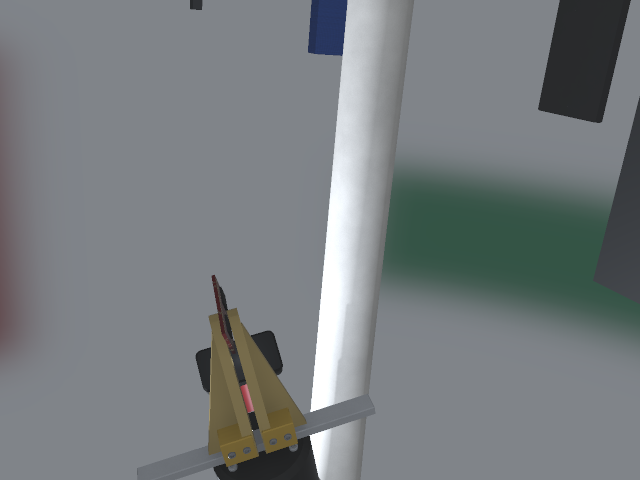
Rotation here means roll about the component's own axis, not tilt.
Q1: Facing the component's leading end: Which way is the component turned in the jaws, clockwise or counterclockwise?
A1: clockwise
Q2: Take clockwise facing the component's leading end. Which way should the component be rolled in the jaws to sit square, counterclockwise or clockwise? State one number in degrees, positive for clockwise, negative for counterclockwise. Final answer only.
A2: -4
